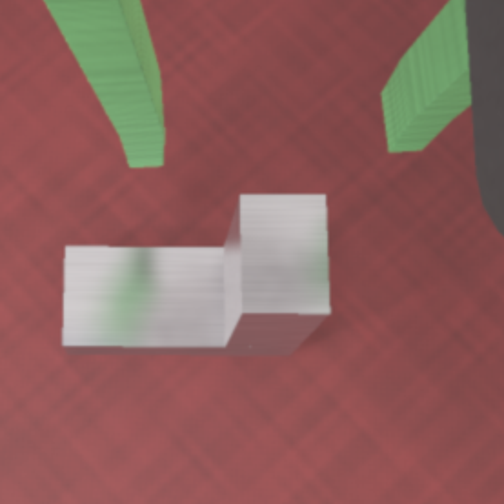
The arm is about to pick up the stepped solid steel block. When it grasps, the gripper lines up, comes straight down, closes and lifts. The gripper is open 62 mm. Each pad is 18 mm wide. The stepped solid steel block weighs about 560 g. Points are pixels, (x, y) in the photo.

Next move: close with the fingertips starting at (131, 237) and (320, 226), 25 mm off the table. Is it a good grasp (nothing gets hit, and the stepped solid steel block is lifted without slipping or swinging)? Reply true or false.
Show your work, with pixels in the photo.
Way in: clear.
The fingers overlap it by 30 mm from their tips.
Width at the pads: 24 mm
Once gripped, the pads press on it head-on.
Weight: about 560 g
Center of mass: (221, 290), 20 mm horizontally from the middle of where it's gripped
The pads can hold that.
Answer: true
